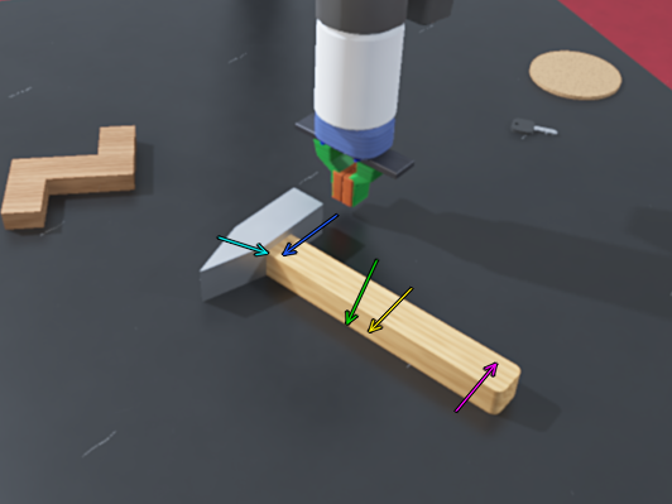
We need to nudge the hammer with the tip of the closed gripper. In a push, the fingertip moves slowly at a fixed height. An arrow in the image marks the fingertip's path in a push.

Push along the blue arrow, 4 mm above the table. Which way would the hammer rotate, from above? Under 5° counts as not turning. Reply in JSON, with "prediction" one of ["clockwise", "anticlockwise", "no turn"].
{"prediction": "no turn"}
